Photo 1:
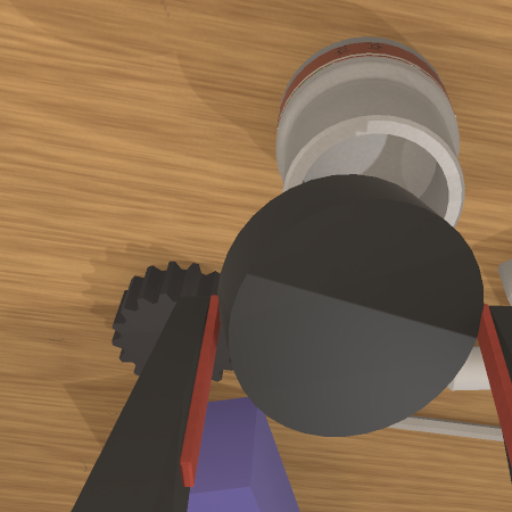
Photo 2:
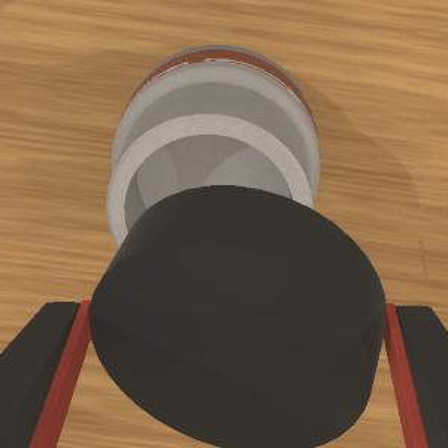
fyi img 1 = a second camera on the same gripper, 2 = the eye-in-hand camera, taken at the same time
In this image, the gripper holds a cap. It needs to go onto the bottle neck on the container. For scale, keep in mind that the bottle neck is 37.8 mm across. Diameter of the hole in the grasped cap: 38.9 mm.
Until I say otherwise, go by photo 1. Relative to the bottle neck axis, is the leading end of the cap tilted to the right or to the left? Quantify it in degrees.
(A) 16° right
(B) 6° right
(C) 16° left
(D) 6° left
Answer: C
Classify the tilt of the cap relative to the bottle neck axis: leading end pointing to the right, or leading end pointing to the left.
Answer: Left
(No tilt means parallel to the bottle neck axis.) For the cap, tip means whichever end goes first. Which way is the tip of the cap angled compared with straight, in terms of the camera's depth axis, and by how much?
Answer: Away from the camera, 11°
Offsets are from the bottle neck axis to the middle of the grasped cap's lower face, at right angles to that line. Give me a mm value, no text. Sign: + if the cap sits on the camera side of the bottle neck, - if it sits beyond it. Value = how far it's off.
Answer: 1
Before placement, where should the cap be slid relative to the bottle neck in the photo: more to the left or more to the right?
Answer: It should be slid more to the right.
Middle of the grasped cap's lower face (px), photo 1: (338,292)
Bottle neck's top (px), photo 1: (373,203)
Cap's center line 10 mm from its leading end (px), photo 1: (355,318)
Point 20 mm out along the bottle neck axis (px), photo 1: (380,260)
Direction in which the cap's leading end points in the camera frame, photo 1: [-0.27, -0.45, 0.85]
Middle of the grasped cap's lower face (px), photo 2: (250,297)
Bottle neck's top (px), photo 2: (209,215)
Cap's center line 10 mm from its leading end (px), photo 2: (232,343)
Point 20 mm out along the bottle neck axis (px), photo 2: (202,267)
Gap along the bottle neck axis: 30 mm
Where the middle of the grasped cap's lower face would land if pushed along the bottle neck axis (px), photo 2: (253,215)
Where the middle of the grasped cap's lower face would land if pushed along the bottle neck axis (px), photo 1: (334,202)
